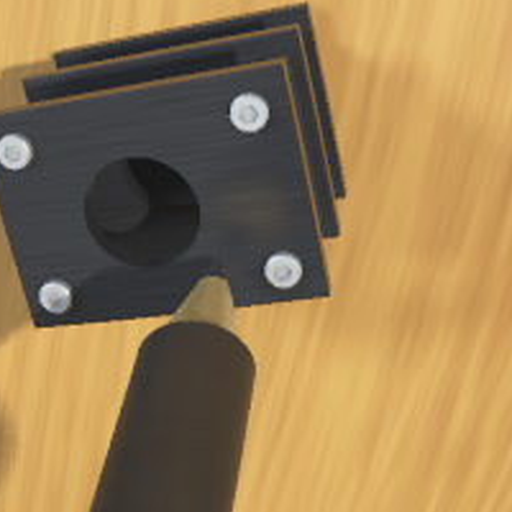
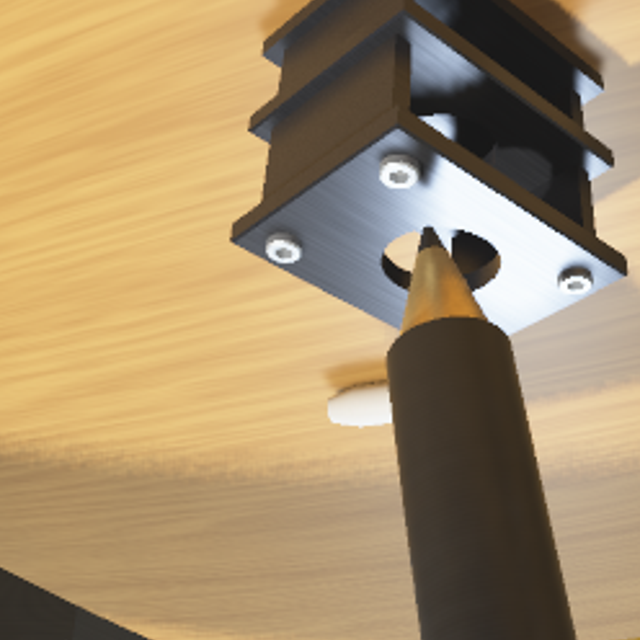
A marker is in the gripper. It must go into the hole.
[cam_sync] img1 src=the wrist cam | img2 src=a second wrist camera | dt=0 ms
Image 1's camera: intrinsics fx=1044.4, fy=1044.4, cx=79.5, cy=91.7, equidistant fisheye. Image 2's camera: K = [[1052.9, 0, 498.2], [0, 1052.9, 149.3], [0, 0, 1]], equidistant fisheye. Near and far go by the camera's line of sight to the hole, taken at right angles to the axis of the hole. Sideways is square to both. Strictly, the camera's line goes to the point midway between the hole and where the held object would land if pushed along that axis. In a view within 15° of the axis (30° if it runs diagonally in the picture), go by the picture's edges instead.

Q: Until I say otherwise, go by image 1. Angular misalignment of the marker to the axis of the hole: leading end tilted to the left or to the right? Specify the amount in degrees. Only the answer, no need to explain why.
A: 7° left
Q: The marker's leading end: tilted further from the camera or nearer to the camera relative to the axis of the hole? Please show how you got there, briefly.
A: If it were straight, the marker would be seen about 28° from end-on
It's seen about 37° from end-on
Its back end leans 37 - 28 = 9° further from the camera, so its leading end points nearer to the camera
Answer: nearer
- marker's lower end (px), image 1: (218, 266)
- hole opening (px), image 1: (141, 213)
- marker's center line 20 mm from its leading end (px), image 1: (196, 363)
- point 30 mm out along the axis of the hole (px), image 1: (78, 314)
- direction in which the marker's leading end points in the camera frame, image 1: [0.24, -0.45, 0.86]
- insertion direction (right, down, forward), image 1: [0.29, -0.28, 0.91]
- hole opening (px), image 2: (441, 263)
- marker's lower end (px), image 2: (428, 229)
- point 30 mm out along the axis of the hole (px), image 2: (440, 461)
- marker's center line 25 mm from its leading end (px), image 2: (454, 387)
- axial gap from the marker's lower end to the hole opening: 3.6 mm
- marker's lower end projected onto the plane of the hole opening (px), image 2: (428, 207)
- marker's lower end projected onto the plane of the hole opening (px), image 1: (222, 255)
